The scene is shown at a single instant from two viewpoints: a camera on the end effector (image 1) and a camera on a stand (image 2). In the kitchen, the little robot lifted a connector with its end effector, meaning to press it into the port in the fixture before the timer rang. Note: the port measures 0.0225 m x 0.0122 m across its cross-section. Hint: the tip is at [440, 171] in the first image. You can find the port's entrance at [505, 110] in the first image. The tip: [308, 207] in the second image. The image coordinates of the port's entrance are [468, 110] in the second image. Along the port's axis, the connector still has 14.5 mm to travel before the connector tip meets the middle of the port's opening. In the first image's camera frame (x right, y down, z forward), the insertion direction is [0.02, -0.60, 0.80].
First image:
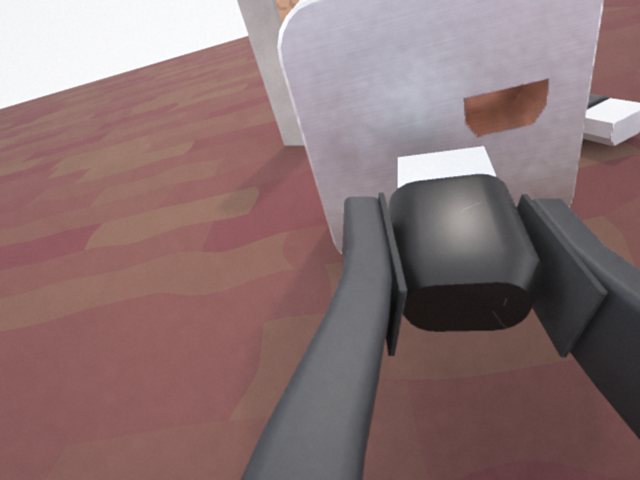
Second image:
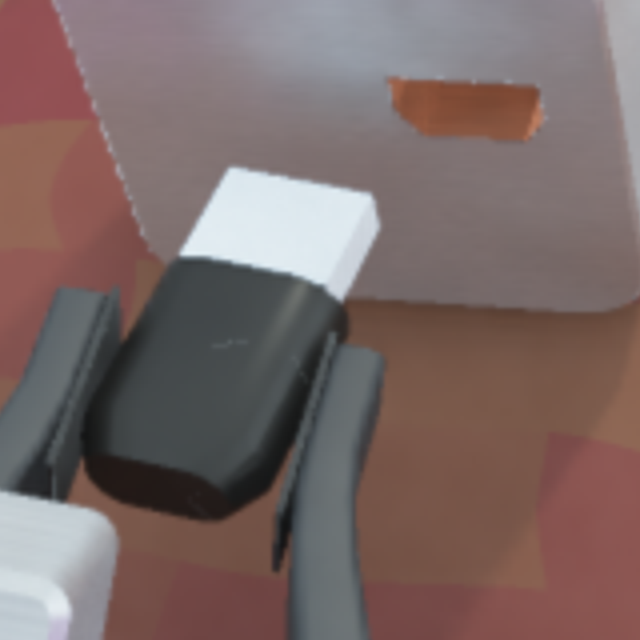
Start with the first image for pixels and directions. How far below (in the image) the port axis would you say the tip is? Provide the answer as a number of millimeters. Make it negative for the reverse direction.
12.5

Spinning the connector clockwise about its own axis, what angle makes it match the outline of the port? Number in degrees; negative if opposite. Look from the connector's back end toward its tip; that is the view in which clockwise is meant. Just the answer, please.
-2

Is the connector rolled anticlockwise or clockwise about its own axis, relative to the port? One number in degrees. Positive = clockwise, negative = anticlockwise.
2

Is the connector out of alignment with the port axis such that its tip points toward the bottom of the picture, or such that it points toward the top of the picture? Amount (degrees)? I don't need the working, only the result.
1 degree up

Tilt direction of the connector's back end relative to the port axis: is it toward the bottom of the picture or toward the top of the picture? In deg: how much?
1 degree down

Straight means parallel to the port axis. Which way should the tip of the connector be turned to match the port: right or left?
Left

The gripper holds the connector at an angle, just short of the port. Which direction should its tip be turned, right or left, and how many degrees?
Left, 7 degrees
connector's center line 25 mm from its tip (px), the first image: [449, 221]
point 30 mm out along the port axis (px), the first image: [552, 152]
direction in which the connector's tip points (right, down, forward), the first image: [0.15, -0.61, 0.78]
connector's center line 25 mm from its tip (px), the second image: [238, 336]
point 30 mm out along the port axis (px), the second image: [420, 265]
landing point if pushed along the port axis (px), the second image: [333, 135]
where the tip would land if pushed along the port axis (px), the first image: [430, 150]

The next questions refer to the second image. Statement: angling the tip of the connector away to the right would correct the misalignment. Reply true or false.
false

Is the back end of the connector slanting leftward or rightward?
It slants leftward.

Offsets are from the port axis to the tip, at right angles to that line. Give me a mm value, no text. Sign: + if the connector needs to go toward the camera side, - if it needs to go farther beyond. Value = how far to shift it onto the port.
15.2

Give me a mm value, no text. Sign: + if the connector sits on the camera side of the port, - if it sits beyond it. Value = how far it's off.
-15.2
